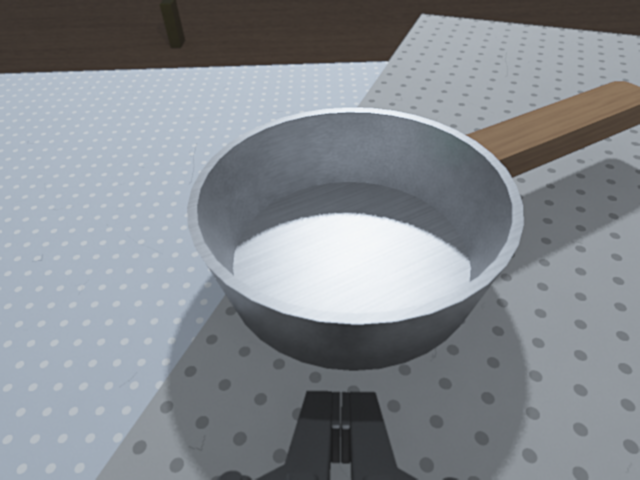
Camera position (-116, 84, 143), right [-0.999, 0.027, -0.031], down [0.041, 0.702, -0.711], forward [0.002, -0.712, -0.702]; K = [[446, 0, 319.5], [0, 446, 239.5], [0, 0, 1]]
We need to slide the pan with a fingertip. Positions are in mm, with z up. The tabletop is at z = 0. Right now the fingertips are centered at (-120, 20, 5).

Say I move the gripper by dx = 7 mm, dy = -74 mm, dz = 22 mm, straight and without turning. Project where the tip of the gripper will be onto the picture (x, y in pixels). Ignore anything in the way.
(312, 205)

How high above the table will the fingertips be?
27 mm

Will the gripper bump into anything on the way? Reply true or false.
true

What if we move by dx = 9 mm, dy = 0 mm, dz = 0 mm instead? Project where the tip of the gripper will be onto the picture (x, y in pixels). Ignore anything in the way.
(311, 408)
